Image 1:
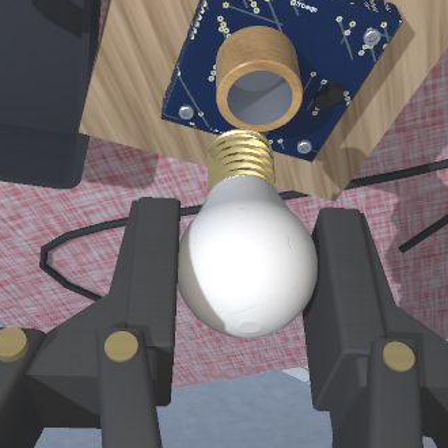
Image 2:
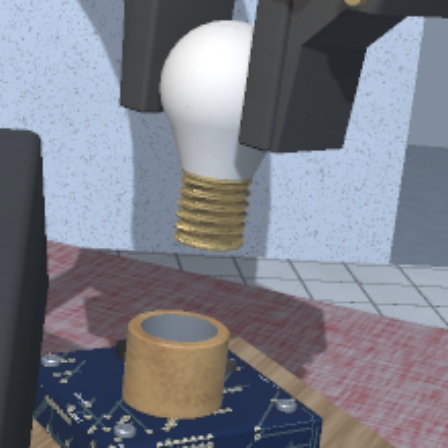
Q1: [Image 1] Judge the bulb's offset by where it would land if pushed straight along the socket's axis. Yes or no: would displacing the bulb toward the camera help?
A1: No
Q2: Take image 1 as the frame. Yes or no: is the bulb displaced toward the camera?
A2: Yes
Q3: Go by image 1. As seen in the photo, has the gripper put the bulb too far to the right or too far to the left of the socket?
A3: It has put it too far to the left.
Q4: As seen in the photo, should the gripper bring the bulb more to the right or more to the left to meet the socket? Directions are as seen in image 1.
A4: It should bring it more to the right.
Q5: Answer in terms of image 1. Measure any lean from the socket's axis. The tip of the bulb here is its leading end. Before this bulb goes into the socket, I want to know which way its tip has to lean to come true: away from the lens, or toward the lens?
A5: Away from the lens
